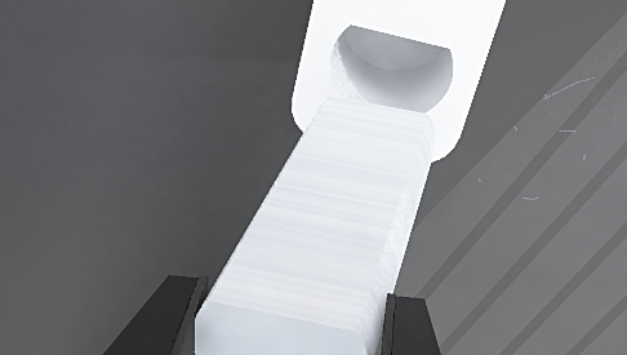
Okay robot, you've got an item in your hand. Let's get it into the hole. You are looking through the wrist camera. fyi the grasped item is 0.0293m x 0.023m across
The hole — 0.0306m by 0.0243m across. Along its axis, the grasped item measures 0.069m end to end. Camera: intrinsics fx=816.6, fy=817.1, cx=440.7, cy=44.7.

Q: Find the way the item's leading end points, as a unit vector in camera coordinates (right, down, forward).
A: [0.15, -0.41, 0.90]
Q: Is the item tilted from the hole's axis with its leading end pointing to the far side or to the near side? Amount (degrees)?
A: 1° to the far side
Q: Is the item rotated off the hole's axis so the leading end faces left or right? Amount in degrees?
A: 9° right
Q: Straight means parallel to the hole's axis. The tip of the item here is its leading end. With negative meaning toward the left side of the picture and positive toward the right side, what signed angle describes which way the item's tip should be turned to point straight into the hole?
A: -9°
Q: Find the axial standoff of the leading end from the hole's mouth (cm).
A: 1.47
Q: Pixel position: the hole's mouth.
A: [391, 68]
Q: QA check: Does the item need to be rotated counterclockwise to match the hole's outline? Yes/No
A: No
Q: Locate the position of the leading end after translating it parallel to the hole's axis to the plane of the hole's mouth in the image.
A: [378, 103]
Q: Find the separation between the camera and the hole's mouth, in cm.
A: 20.2 cm
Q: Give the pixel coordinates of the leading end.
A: [374, 135]
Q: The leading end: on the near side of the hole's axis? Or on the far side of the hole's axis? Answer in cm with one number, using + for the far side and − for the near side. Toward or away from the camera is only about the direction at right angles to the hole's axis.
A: 1.04
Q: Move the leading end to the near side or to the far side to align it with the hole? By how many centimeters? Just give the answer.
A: 1.04 cm to the near side
